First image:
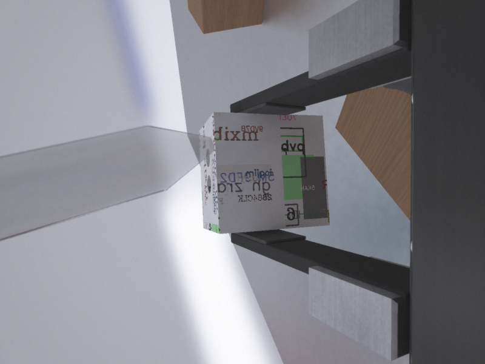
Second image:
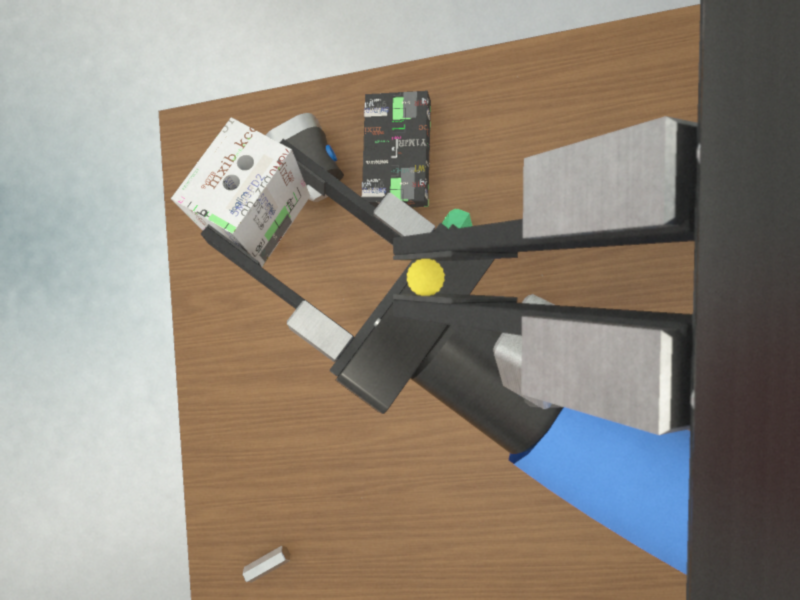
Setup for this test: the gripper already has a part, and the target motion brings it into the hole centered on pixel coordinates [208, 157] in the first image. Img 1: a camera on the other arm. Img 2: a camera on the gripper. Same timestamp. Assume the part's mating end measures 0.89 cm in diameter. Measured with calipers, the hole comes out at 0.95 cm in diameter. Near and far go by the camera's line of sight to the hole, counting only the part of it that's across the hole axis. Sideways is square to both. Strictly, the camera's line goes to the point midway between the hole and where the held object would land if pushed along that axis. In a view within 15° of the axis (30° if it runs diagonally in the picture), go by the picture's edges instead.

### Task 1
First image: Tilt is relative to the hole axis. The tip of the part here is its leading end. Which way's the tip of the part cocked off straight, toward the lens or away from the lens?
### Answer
Away
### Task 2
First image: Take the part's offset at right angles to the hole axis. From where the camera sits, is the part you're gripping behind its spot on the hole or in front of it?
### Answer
In front
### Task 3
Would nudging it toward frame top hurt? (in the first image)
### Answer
Yes
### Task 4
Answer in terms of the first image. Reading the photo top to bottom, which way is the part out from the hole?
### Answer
Toward the top
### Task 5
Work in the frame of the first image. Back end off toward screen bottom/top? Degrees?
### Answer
Toward screen bottom, 13.8°
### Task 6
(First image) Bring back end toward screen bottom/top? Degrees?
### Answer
Toward screen top, 13.8°
